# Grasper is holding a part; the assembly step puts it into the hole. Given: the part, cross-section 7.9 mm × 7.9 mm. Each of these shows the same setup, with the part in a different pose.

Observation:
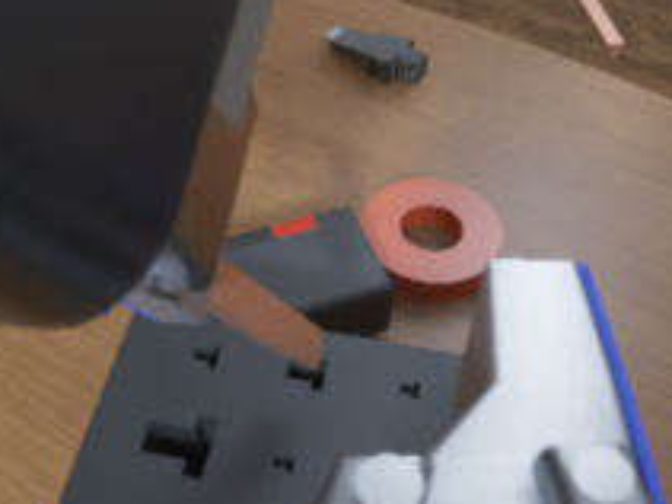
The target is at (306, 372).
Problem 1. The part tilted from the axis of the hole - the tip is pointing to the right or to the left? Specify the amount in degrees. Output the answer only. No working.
25° right

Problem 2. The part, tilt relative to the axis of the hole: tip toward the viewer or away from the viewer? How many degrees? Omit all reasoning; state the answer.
17° away

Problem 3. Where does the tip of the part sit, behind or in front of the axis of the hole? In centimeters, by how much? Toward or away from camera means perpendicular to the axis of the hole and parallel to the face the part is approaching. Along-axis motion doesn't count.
0.25 cm in front
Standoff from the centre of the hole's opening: 1.14 cm

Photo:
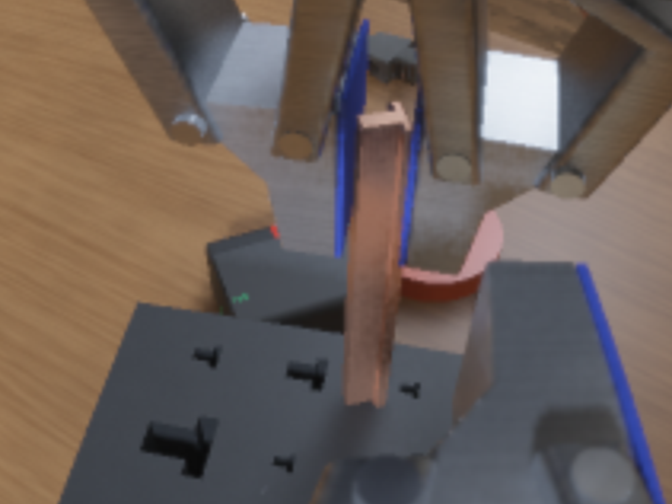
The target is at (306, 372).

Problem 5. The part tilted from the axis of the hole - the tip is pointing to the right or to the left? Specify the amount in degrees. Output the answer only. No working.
0°

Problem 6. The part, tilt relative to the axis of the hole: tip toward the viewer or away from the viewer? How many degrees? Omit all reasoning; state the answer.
0°

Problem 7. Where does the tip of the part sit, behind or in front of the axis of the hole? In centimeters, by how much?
0.58 cm in front
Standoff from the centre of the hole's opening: 0.05 cm

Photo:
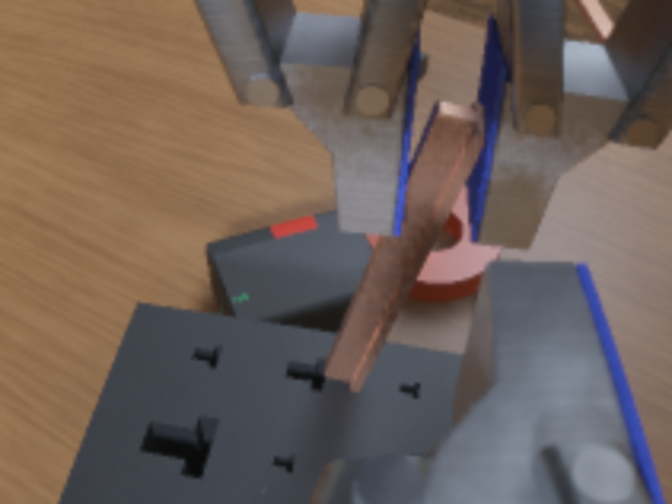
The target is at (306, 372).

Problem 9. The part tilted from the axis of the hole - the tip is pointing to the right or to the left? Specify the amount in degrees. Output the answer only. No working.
13° left

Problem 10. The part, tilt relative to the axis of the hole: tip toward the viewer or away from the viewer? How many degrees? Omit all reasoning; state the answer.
1° away

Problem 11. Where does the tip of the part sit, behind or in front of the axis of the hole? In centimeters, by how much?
0.15 cm in front
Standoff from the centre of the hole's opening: 0.17 cm

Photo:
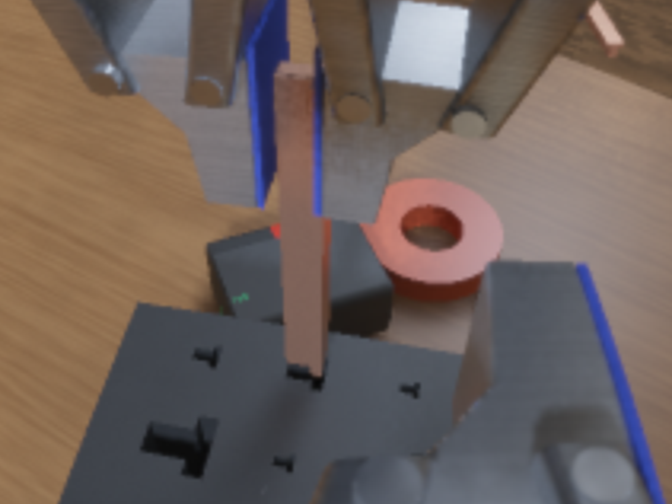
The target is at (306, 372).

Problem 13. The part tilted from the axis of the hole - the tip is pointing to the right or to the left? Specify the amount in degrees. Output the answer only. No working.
0°

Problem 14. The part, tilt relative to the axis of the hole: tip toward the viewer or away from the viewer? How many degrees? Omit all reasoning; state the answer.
0°

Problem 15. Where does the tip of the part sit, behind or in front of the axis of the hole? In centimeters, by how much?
0.00 cm
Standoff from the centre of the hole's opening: 0.48 cm

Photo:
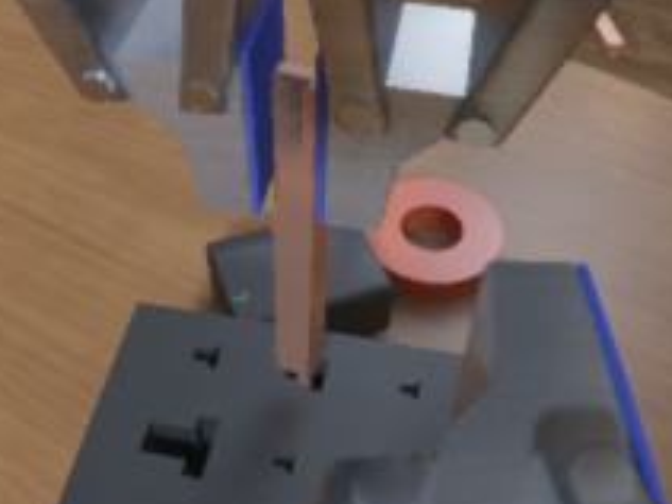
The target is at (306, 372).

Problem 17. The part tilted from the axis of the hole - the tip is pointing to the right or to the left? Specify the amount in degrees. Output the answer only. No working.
1° left

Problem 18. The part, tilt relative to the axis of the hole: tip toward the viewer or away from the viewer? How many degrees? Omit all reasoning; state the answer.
1° toward

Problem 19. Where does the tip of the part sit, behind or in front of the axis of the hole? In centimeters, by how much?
0.27 cm in front
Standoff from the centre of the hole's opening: 0.61 cm

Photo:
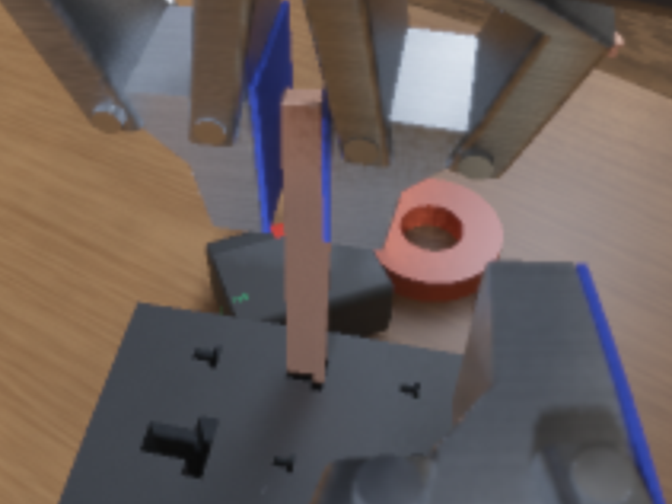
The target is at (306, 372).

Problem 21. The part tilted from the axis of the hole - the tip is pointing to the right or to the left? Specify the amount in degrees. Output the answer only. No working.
1° left

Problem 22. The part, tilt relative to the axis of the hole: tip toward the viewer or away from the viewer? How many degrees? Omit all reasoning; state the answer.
2° away

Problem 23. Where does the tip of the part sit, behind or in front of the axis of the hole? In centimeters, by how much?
0.01 cm behind
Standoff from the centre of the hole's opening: 0.20 cm
